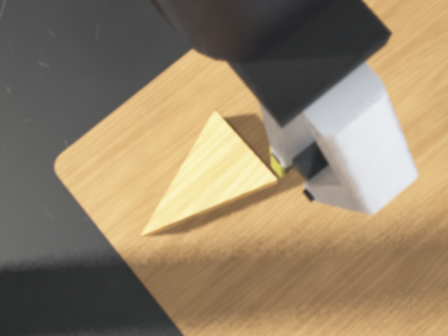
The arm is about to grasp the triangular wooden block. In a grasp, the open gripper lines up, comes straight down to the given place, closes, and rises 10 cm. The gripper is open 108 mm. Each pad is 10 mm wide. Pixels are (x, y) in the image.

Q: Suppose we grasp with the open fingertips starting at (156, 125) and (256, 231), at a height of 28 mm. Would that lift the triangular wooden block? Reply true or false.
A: false
